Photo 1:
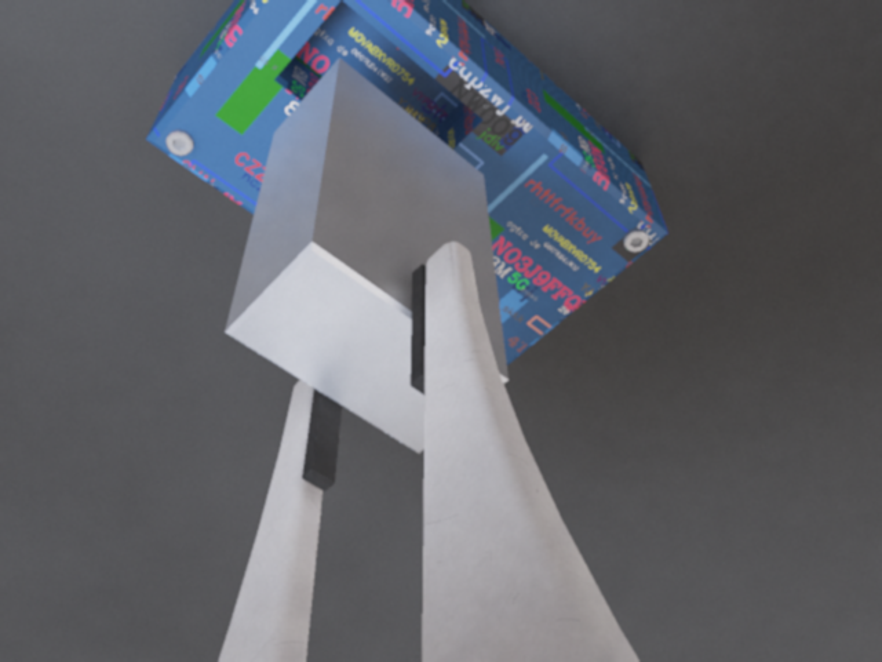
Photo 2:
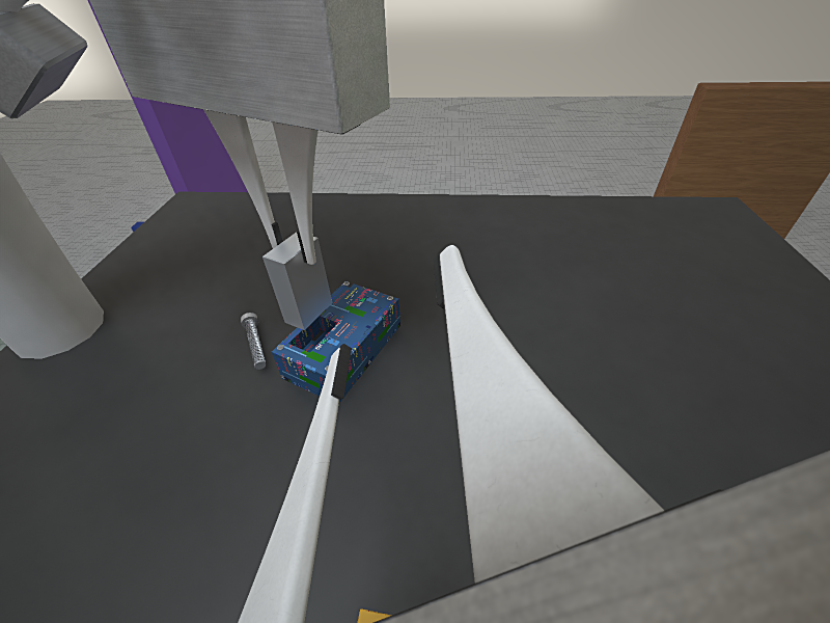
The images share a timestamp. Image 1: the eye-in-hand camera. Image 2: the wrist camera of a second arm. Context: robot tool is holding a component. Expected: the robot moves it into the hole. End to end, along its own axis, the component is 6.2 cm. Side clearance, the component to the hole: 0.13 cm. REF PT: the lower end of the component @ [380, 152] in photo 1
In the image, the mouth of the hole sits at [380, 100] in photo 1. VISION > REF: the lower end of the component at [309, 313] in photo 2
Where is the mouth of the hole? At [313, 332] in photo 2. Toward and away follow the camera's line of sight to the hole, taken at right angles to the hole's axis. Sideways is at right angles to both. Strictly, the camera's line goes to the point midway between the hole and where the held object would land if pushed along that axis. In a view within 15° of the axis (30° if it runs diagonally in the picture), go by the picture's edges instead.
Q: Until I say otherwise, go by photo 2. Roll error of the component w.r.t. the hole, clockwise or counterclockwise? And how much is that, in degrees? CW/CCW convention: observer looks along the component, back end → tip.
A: 0°

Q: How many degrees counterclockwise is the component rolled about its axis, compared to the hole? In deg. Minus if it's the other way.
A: 0

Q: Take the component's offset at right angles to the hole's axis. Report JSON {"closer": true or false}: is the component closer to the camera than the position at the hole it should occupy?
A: {"closer": false}

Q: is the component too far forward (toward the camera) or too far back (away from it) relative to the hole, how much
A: too far back, 0.7 mm

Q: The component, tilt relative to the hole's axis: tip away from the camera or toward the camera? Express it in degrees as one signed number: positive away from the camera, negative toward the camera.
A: 0

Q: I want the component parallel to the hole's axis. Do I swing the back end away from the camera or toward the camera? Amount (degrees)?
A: 0°
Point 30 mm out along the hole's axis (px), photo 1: [375, 171]
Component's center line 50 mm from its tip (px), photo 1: [372, 309]
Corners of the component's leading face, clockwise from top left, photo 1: [340, 61], [478, 173], [416, 233], [279, 130]
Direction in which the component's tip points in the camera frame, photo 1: [-0.02, -0.61, 0.79]
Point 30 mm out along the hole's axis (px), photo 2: [306, 305]
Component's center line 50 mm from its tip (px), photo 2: [294, 260]
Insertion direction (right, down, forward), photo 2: [0.03, 0.74, 0.67]
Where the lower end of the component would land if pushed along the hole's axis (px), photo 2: [314, 332]
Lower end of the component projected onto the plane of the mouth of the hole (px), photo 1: [384, 103]
